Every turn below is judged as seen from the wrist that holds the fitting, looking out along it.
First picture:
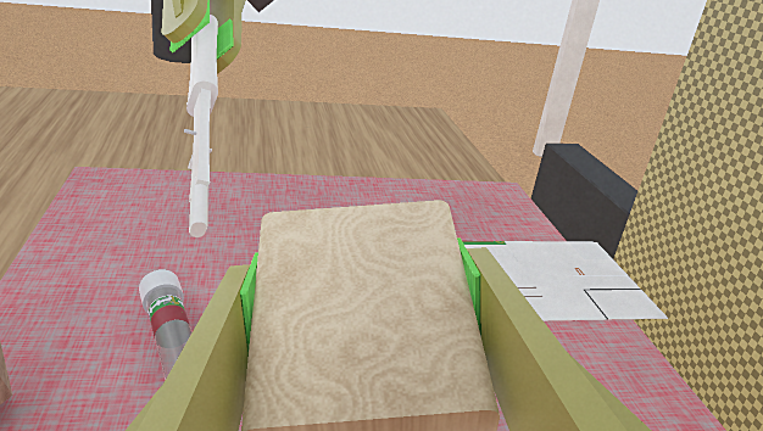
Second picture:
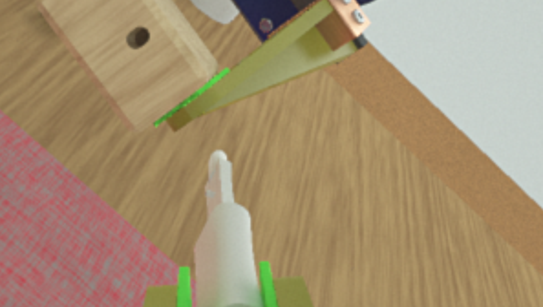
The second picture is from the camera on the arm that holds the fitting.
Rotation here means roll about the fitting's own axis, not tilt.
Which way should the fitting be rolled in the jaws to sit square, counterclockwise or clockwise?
Counterclockwise

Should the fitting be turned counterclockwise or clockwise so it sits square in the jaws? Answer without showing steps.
Counterclockwise
